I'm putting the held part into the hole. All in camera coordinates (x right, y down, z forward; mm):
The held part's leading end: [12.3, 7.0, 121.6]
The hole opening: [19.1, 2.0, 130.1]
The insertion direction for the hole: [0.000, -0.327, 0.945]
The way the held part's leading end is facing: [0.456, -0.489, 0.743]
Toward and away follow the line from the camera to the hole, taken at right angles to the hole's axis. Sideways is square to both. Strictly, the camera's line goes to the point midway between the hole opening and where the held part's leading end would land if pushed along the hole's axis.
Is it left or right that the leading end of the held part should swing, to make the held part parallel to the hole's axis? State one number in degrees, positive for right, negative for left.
-30
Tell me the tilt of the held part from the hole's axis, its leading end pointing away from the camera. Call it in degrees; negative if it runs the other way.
-4
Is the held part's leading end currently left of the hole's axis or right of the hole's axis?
left
